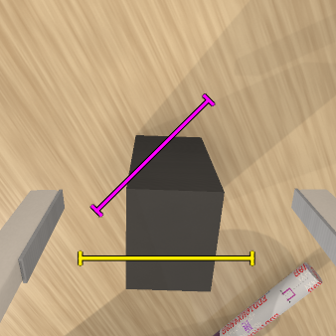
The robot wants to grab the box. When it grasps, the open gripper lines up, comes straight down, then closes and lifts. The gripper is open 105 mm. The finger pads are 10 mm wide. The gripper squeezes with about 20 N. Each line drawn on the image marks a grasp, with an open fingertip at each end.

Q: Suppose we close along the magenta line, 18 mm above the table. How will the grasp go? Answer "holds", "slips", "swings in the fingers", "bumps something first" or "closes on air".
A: slips
